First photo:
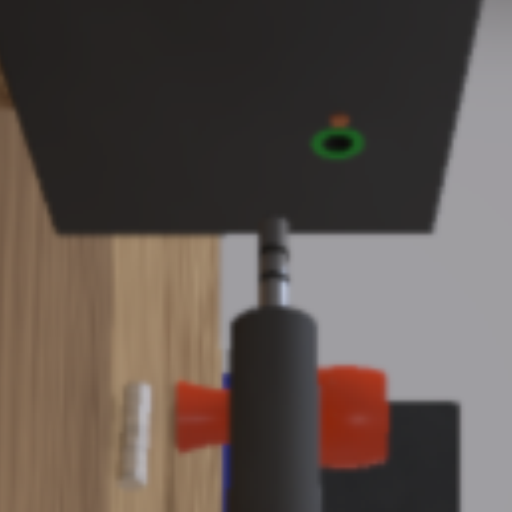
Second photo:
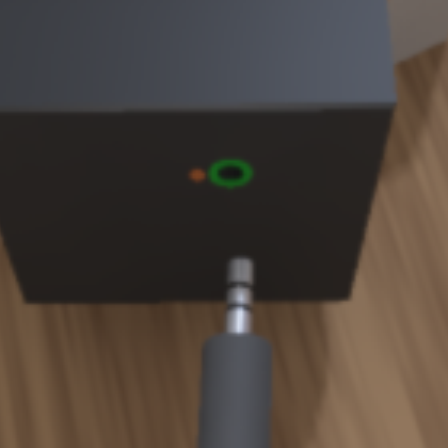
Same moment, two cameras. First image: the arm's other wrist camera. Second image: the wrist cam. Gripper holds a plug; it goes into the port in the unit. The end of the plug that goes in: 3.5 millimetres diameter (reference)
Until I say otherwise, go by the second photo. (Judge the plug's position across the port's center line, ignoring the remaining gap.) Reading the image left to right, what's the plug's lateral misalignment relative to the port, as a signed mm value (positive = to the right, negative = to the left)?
+1 mm
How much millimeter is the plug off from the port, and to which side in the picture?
1 mm to the right
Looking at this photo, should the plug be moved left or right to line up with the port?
It should be moved left.
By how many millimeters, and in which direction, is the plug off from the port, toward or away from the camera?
8 mm away from the camera
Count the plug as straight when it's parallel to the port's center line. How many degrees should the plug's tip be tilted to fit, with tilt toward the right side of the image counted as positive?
-3°
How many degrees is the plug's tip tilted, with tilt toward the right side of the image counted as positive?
3°
